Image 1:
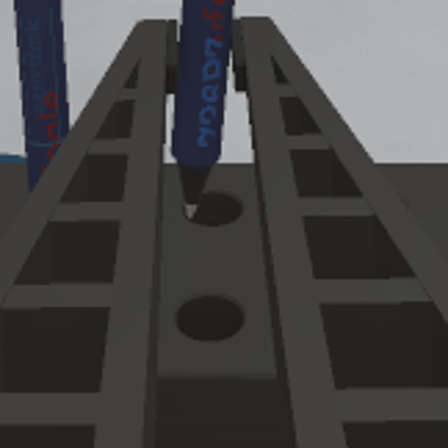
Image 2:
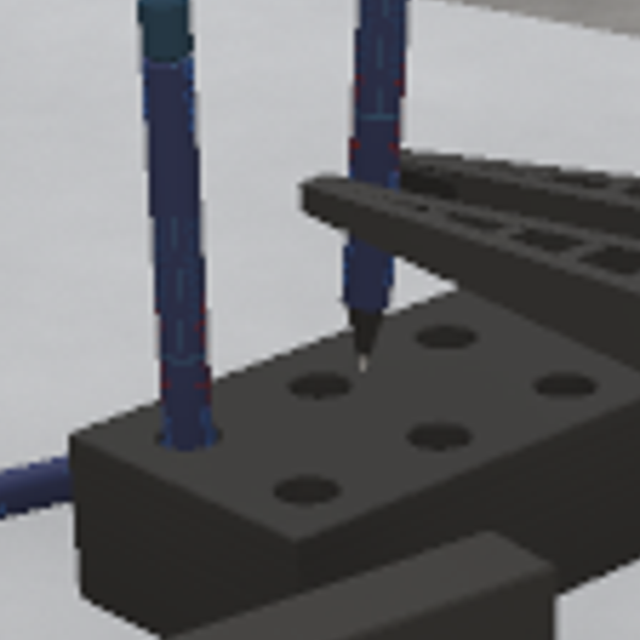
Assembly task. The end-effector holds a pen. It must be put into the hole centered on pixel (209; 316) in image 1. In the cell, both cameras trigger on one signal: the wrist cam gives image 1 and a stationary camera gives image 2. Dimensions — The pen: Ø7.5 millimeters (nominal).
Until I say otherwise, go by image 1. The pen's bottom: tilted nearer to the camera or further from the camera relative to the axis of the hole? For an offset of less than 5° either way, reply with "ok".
ok
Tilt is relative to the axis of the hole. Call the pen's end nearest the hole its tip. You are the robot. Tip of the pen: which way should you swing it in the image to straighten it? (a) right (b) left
a
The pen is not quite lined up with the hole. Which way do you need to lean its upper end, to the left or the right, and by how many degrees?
To the left, 6°
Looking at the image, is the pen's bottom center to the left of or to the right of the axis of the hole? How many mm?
2.3 mm left
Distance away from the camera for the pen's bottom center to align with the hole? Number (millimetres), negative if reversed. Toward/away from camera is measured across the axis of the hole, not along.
-13.5
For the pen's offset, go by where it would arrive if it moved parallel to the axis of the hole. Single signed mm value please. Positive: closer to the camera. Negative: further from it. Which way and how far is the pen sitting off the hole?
-13.5
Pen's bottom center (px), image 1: (190, 216)
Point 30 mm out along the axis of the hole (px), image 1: (202, 124)
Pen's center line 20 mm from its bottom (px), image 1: (200, 96)
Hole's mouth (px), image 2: (439, 435)
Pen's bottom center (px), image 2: (362, 371)
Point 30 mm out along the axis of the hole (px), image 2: (436, 244)
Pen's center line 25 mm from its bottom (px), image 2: (371, 208)
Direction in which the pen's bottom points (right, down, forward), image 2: [-0.07, 0.88, 0.47]
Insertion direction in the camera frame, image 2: [0.01, 0.84, 0.54]
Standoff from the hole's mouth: 7.0 mm
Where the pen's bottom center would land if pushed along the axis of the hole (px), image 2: (363, 415)
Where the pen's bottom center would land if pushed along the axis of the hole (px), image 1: (191, 256)
